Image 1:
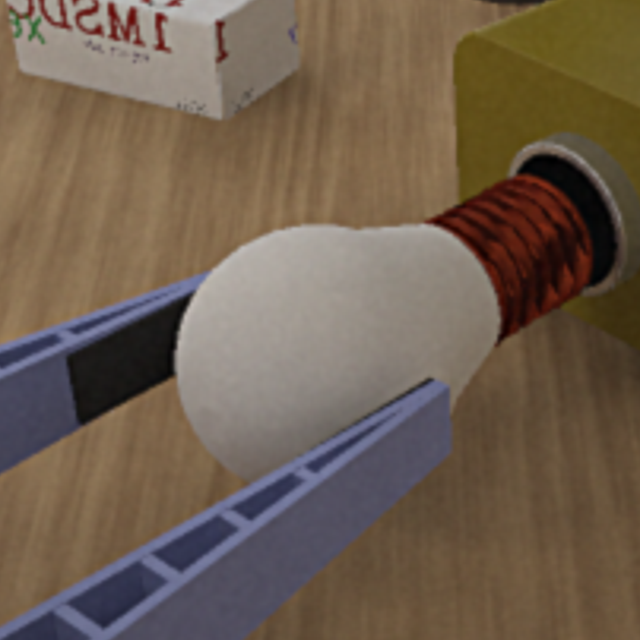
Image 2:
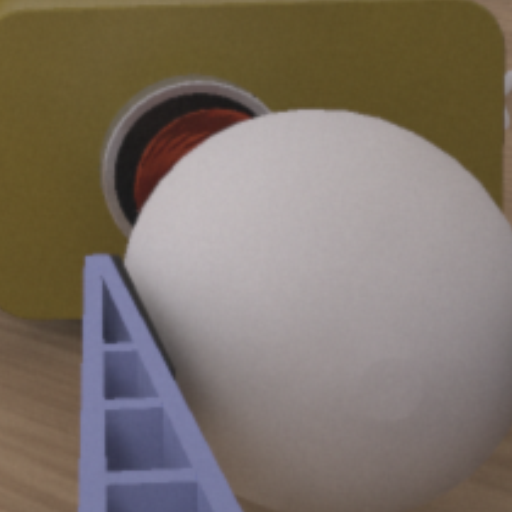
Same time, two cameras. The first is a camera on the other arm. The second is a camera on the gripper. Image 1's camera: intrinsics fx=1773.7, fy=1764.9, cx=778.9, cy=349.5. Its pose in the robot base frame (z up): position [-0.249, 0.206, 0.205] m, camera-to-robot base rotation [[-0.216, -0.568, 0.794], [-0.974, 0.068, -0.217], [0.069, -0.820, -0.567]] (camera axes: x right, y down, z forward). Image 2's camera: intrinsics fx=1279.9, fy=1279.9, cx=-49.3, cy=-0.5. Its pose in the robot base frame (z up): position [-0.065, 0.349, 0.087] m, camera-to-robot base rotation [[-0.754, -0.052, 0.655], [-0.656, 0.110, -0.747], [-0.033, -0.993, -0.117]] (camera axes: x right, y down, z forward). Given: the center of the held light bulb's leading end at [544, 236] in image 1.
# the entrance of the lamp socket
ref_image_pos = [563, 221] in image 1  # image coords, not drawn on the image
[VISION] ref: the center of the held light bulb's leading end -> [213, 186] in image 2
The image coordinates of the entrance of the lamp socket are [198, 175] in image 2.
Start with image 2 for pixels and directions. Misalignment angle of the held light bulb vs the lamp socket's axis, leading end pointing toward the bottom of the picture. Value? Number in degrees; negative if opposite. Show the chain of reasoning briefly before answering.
Leading end at [213, 186]
50 mm back along its center line: [307, 294]
If it were straight, that would be at [285, 297]
The difference has a component of 2.7 px toward the top of the picture
At about 8.19 px/mm, that's 2.7 / 8.19 = 0.3 mm
Its back end leans asin(0.3 / 50) = 0° that way
Answer: 0

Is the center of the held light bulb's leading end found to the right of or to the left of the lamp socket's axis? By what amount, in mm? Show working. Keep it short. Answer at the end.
Leading end at [213, 186], lamp socket at [198, 175]
Gap along the axis ≈ 6.5 mm
Pushed straight in, it lands at [206, 175]
Its miss has a component of 7.6 px to the right
Scale that way ≈ 6.21 px/mm
Offset = 7.6 / 6.21 = 1.2 mm
Answer: 1.2 mm right

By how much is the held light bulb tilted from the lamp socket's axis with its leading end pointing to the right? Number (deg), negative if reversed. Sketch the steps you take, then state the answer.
Leading end at [213, 186]
50 mm back along its center line: [307, 294]
If it were straight, that would be at [285, 297]
The difference has a component of 22.4 px to the right
At about 8.54 px/mm, that's 22.4 / 8.54 = 2.6 mm
Its back end leans asin(2.6 / 50) = 3° that way, so its leading end points to the left
Answer: -3
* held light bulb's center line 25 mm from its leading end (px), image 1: [448, 290]
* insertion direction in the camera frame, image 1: [0.62, -0.41, 0.67]
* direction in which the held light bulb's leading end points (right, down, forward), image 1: [0.58, -0.43, 0.70]
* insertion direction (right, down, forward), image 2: [0.03, -0.12, 0.99]
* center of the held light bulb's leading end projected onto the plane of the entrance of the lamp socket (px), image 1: [568, 223]
